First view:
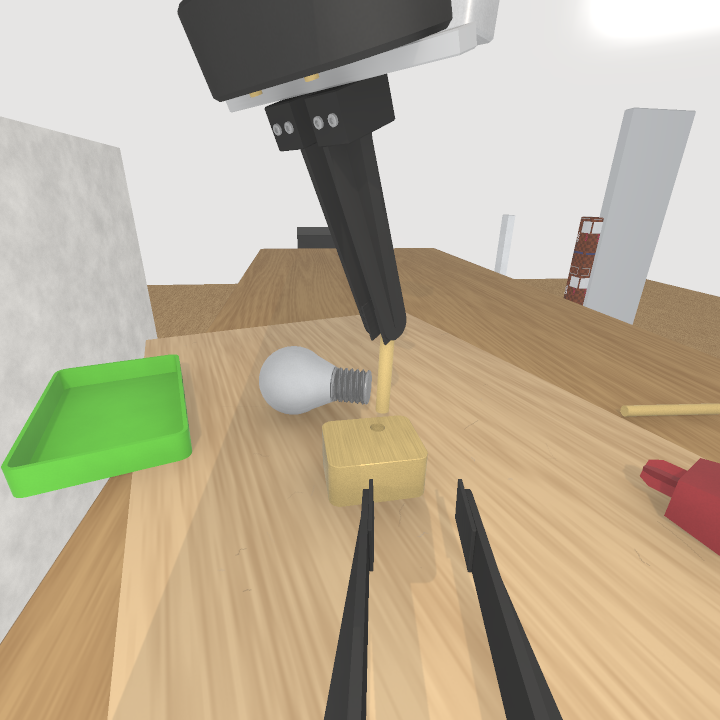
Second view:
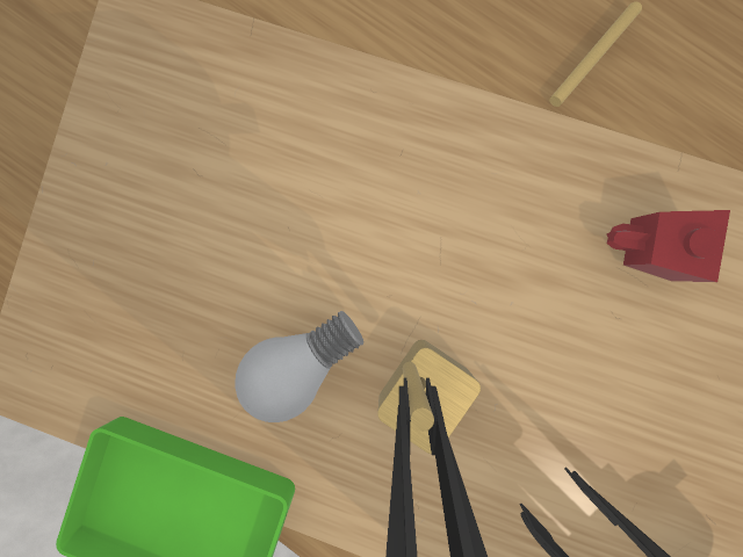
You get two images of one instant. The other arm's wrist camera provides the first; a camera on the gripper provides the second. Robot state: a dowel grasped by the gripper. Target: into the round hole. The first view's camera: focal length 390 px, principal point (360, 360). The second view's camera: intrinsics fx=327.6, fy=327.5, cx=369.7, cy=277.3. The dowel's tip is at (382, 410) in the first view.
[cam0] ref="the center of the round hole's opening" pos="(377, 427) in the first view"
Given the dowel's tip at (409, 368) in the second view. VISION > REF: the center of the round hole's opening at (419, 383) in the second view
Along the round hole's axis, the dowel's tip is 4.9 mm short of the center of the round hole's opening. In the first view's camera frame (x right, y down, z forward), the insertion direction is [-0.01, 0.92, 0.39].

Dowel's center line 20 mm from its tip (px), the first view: (384, 380)
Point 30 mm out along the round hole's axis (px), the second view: (424, 403)
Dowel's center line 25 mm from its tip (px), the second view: (412, 380)
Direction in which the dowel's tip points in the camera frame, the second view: [0.06, 0.04, 1.00]
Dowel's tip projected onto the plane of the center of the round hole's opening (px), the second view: (408, 366)
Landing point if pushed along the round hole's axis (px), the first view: (381, 417)
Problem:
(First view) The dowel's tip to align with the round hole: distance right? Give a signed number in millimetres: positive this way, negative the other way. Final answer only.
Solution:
-2.4
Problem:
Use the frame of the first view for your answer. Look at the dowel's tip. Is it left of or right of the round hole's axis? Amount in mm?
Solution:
2.4 mm right
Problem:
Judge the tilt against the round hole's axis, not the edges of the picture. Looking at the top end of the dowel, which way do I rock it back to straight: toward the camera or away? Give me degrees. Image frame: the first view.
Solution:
Toward the camera, 2°
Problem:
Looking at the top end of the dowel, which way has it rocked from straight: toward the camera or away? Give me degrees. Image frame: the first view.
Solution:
Away from the camera, 2°
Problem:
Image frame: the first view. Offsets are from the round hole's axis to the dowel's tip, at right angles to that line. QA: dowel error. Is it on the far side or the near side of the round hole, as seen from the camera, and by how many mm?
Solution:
Far side, 12.1 mm
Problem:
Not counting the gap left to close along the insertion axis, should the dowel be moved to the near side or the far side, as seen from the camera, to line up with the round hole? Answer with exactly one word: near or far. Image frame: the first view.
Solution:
near
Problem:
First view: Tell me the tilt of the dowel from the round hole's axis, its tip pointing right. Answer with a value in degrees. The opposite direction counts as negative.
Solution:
-2
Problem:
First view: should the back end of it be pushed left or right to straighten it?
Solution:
left
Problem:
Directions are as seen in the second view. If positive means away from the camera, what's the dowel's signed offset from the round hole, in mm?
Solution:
-11.9 mm
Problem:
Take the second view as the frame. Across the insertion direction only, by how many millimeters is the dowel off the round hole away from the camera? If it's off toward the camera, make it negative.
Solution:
-11.9 mm
